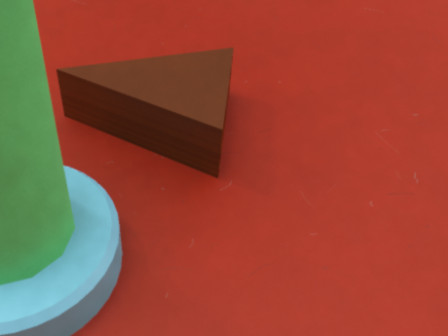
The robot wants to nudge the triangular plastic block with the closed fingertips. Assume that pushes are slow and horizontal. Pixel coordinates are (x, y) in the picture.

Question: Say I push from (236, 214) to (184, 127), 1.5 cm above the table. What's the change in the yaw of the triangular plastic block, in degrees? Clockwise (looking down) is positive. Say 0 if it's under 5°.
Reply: -12
